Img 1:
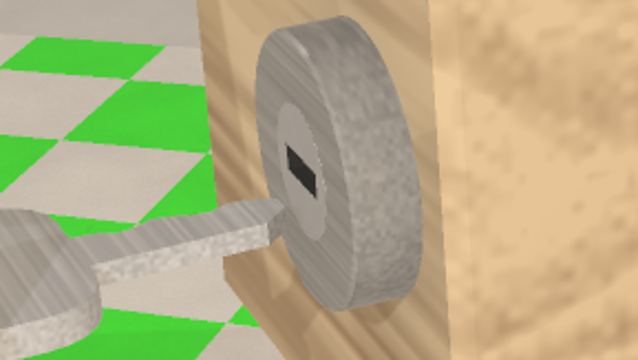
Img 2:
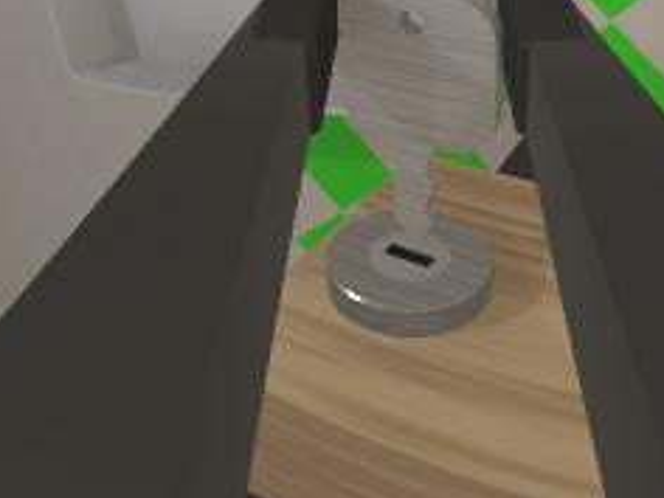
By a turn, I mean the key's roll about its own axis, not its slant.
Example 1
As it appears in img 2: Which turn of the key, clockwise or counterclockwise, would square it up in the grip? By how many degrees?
Counterclockwise, 27 degrees
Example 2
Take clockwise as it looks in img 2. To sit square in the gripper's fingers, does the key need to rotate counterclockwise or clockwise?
Counterclockwise
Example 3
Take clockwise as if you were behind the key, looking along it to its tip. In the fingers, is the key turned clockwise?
Yes
